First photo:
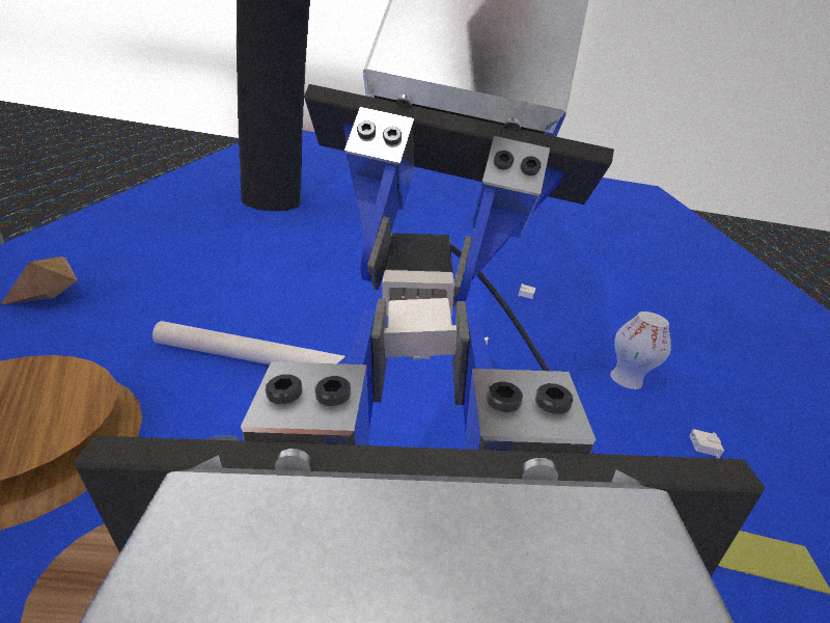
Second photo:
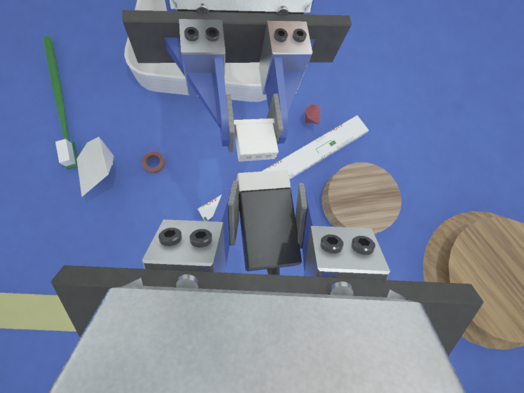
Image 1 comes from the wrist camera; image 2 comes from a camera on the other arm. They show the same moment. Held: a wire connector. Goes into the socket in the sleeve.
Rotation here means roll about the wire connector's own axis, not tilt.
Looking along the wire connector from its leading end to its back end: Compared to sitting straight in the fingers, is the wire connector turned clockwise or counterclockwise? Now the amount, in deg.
clockwise, 3.6°
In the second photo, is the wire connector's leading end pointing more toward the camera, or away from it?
toward
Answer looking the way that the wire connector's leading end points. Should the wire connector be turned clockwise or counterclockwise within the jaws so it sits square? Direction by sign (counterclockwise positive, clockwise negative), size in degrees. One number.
-3.6
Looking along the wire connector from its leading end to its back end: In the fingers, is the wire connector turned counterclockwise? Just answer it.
no
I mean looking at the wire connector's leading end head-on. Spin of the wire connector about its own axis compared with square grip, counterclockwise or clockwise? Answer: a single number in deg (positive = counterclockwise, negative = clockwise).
-3.6
